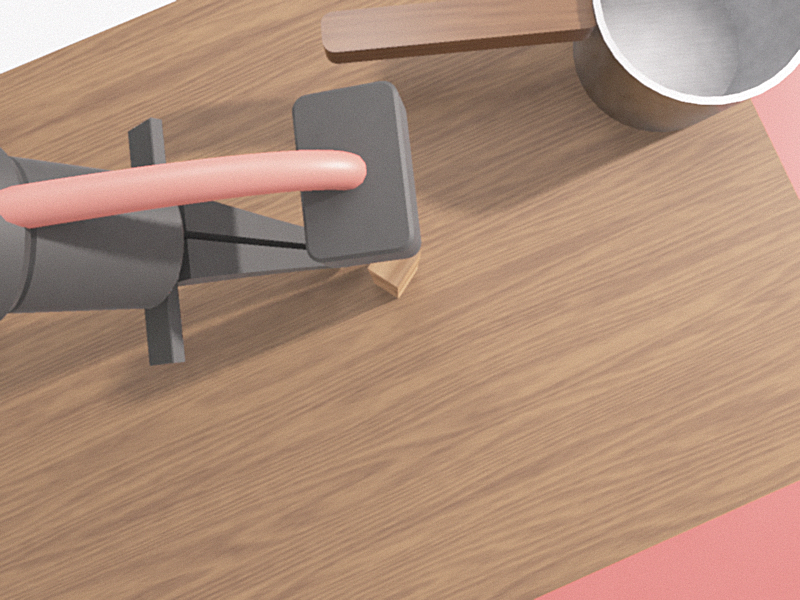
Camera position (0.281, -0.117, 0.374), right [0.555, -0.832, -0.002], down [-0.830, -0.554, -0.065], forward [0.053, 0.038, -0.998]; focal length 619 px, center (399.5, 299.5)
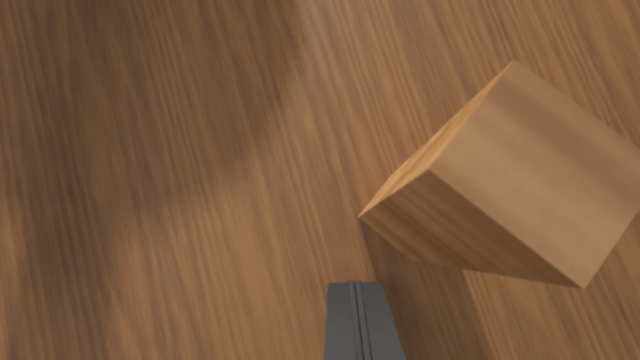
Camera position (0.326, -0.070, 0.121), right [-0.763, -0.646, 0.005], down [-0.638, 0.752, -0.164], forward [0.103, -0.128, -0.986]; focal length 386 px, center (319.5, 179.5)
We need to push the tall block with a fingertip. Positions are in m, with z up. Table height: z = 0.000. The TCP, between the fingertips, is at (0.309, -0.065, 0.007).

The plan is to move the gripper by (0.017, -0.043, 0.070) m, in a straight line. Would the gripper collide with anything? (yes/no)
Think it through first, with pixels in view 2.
Path of the gripper's tip: (353, 294) to (513, 5)
Height above the table: 0.007 m to 0.076 m
After 0.022 m, a finger hits the tall block at (410, 239).
Answer: yes
